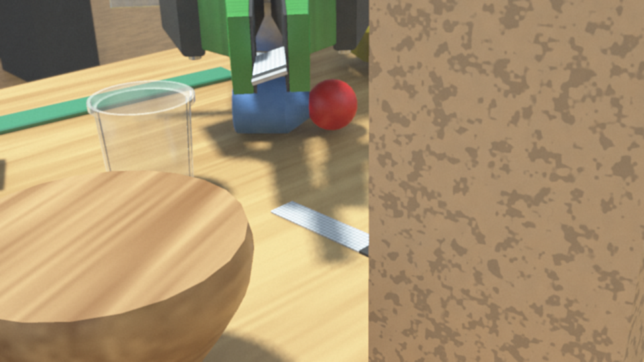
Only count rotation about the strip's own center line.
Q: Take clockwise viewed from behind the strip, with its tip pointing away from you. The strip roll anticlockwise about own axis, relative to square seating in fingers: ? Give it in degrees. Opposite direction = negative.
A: -16
